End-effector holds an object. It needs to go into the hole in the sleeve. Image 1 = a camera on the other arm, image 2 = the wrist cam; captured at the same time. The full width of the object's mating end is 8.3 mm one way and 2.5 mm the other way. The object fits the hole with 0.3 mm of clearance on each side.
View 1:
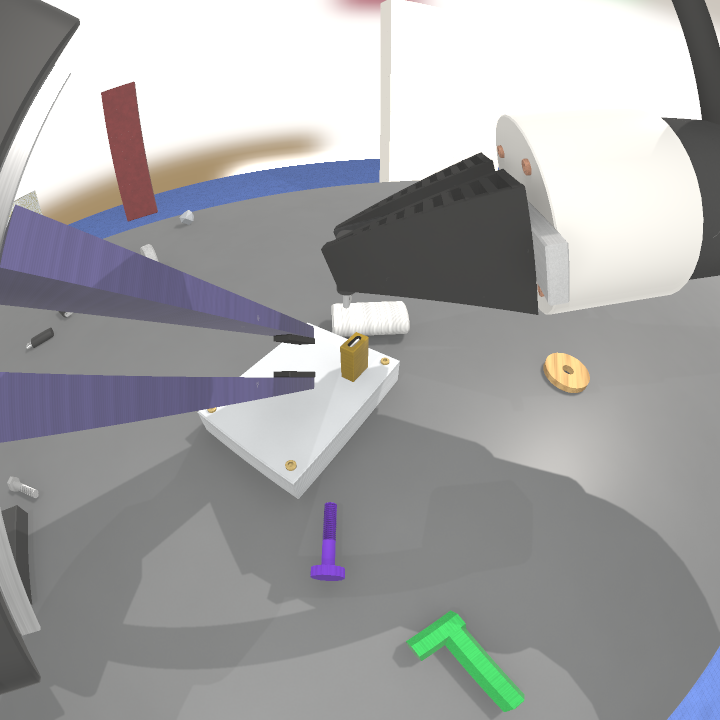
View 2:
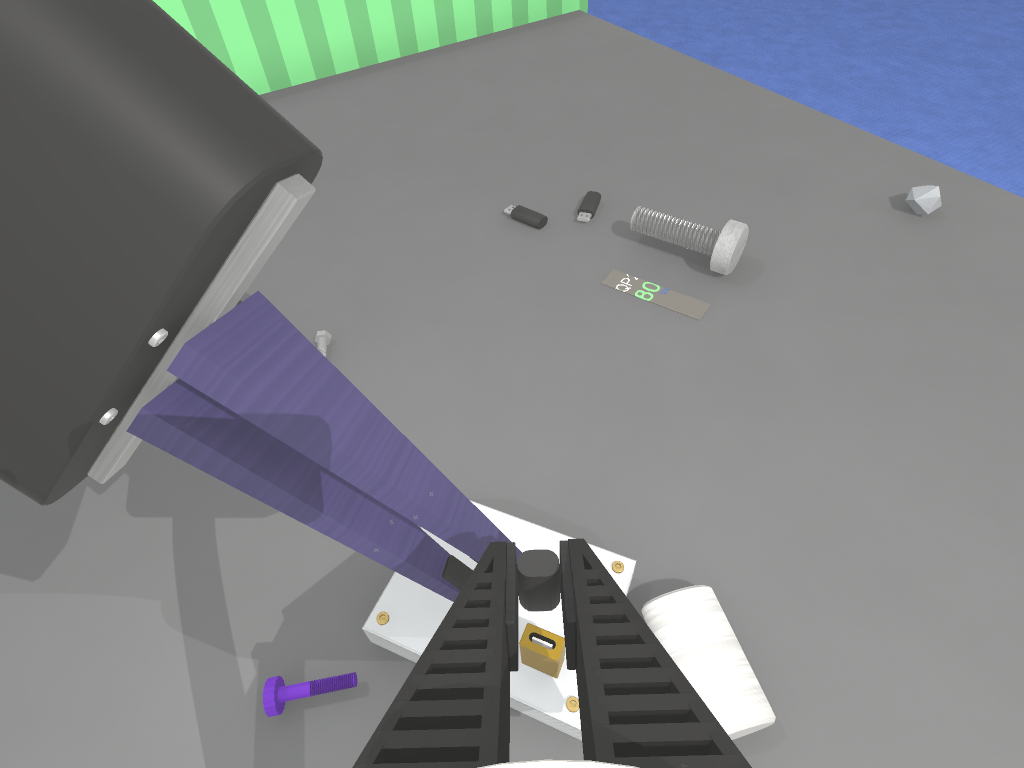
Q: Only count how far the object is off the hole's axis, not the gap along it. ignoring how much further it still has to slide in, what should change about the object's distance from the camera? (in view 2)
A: make it closer
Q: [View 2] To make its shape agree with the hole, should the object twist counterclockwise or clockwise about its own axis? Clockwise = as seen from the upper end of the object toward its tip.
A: Clockwise
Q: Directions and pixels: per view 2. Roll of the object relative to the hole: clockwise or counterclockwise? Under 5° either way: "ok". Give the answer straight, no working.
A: Counterclockwise
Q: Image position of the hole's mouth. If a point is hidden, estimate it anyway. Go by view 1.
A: (354, 341)
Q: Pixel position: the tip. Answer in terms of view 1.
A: (347, 303)
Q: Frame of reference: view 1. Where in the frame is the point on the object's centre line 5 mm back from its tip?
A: (347, 292)
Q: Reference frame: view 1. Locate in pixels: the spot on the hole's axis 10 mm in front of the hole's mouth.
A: (354, 323)
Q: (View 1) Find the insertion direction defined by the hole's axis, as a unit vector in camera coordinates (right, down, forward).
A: [0.01, 0.75, 0.66]
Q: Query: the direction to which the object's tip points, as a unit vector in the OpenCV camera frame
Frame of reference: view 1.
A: [0.00, 0.75, 0.67]
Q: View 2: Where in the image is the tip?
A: (540, 607)
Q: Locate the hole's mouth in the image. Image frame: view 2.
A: (542, 640)
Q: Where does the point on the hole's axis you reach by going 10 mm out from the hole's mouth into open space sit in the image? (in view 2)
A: (541, 629)
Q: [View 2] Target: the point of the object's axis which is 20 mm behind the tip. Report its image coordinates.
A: (538, 579)
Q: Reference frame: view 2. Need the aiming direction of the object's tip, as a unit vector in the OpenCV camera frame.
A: [0.05, 0.66, 0.75]
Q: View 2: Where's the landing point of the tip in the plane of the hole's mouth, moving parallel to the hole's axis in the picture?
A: (541, 632)
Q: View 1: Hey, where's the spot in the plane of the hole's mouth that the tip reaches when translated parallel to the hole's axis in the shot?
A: (348, 341)
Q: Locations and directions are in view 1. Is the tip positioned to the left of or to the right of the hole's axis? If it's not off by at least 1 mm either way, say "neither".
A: Left
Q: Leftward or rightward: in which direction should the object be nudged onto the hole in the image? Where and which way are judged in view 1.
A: Rightward
